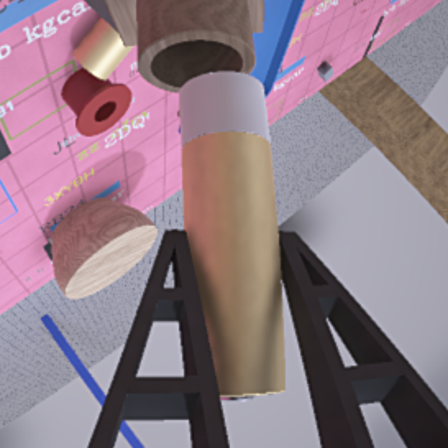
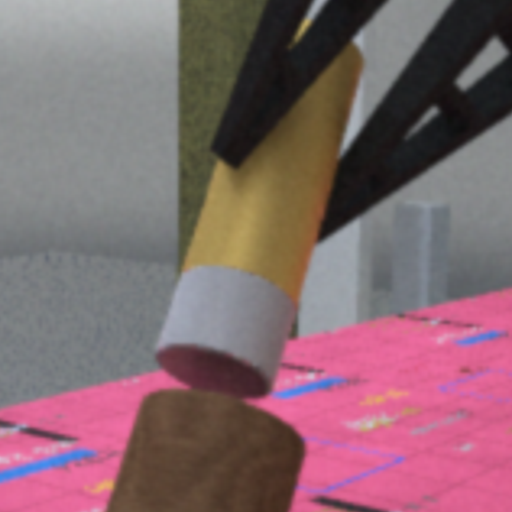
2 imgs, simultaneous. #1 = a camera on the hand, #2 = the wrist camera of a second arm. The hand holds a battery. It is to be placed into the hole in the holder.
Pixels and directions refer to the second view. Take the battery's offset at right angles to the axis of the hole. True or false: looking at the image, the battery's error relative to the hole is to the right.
False
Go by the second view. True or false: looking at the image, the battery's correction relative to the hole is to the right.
True
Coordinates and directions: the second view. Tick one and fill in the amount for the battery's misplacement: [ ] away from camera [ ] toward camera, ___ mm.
Toward camera, 3.9 mm
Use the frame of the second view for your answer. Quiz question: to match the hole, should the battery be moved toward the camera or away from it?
Away from it
